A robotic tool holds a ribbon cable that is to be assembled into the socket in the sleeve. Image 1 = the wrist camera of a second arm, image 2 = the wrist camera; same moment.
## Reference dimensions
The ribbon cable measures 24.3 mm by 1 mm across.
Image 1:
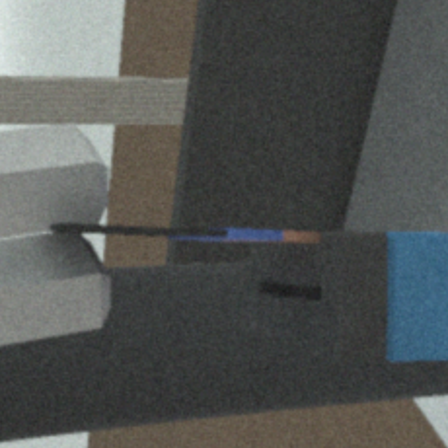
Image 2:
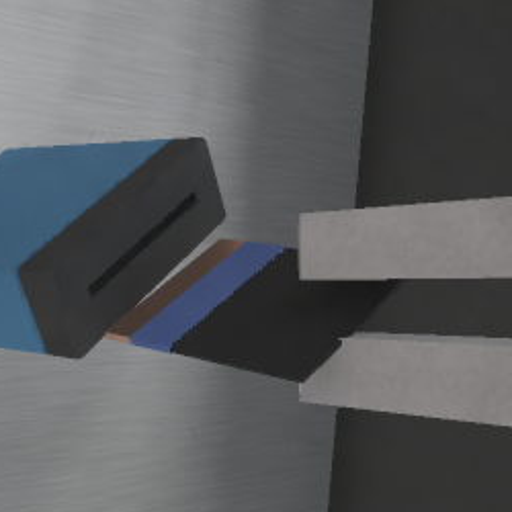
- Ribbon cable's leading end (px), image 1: (277, 237)

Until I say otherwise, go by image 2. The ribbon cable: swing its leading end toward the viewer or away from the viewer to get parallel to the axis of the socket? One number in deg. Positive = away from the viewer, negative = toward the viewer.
-4

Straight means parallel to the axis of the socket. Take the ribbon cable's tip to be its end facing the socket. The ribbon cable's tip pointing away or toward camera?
away
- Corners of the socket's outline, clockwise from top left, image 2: (89, 287), (195, 191), (198, 201), (93, 298)
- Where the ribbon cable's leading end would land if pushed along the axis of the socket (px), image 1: (289, 237)

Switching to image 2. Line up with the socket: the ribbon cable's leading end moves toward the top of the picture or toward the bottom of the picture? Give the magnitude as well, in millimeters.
Up, 5.5 mm

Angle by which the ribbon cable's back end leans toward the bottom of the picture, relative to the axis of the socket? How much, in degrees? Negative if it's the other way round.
+4

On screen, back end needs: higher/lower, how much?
Higher, 4°
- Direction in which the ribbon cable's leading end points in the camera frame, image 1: [0.97, 0.03, 0.23]
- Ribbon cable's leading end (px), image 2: (165, 286)

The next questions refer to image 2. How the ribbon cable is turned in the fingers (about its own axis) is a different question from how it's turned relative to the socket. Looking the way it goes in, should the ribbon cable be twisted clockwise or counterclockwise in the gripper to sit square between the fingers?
It should be twisted clockwise in the gripper.

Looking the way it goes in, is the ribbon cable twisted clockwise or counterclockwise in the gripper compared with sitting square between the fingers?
It's twisted counterclockwise in the gripper.
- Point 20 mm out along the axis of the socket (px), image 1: (116, 290)
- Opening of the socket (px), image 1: (287, 290)
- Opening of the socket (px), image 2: (146, 242)
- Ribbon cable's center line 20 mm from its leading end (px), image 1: (107, 230)

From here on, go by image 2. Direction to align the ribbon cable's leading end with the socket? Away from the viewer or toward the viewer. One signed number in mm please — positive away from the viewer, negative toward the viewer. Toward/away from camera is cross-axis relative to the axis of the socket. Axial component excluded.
-2.8

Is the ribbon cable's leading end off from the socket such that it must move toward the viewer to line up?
Yes
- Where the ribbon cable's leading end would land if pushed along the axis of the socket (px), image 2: (157, 285)
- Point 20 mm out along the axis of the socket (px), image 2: (293, 246)
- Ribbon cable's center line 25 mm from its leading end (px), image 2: (347, 317)

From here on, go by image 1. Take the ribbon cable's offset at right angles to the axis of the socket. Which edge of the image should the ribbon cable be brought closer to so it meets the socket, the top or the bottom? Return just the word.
bottom

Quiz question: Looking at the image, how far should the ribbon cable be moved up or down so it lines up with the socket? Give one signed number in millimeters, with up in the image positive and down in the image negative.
-6.1 mm
